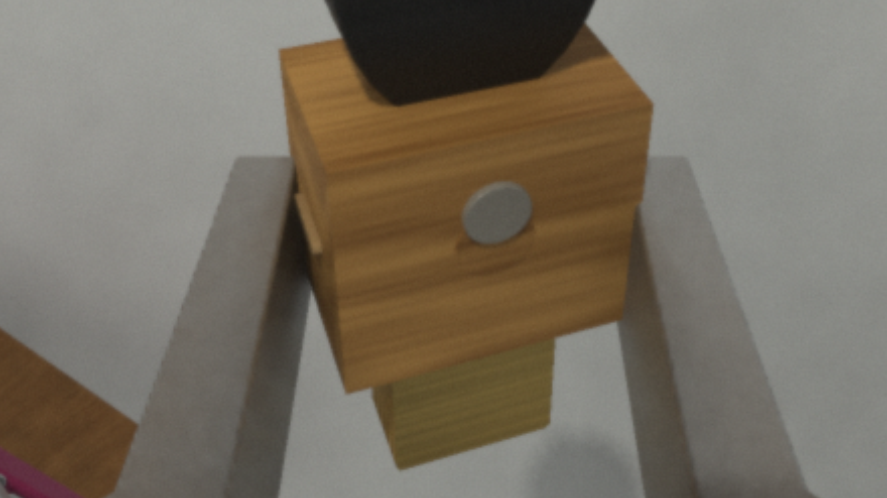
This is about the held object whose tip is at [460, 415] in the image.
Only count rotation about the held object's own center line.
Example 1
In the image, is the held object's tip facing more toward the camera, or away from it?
Away
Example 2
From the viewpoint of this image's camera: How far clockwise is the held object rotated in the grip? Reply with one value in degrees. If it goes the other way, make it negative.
-19
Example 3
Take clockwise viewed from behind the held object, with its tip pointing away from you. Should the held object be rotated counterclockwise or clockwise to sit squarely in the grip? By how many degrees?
Clockwise, 19 degrees
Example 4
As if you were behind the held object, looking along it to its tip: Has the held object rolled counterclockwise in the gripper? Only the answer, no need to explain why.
Yes
